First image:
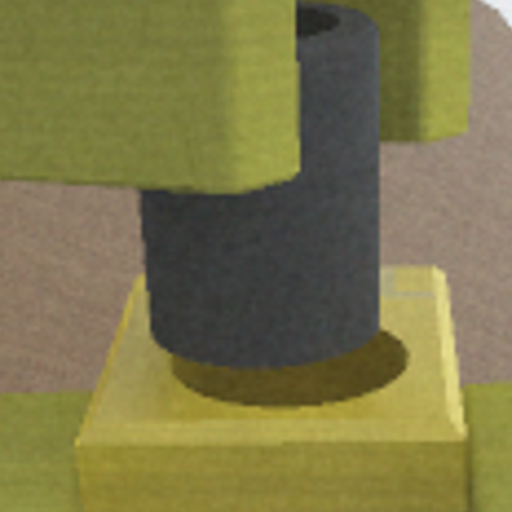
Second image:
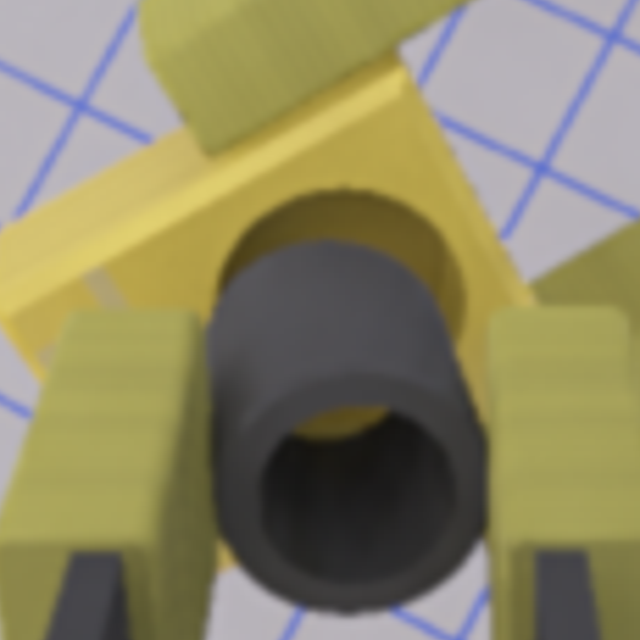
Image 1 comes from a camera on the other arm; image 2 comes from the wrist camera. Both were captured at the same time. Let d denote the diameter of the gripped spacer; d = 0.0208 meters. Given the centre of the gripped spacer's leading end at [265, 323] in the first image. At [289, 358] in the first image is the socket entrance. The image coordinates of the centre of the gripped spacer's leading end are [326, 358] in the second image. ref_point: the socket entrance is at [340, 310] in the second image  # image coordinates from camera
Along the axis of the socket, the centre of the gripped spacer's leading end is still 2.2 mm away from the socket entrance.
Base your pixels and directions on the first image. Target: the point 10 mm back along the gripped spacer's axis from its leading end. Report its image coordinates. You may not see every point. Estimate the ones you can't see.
[260, 214]

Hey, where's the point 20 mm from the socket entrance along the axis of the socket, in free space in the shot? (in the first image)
[281, 131]

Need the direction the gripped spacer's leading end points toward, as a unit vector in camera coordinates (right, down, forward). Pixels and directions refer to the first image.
[0.02, 0.84, 0.54]

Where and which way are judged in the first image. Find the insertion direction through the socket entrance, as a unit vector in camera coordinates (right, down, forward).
[0.02, 0.84, 0.54]

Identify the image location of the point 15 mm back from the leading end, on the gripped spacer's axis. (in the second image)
[343, 434]

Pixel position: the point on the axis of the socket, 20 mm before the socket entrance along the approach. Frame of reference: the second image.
[365, 409]

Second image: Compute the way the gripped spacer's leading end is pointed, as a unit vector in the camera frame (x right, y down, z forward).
[-0.14, -0.48, 0.87]

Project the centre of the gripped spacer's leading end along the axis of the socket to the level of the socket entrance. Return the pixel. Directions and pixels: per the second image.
[324, 348]

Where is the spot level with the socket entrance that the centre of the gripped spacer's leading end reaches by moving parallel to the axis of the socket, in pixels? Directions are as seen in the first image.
[266, 346]

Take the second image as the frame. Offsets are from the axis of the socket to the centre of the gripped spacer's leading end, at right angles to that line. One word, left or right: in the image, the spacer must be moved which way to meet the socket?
right

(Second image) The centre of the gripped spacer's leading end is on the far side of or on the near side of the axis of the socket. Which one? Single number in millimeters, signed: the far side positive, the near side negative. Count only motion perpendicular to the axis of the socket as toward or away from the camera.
3.0

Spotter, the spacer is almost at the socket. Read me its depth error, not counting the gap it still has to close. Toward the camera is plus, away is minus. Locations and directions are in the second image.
-3.0 mm

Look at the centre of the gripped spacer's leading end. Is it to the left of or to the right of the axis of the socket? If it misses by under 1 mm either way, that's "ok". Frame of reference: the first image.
Left

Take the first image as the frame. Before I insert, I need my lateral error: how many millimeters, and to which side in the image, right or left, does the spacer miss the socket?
2.0 mm, left
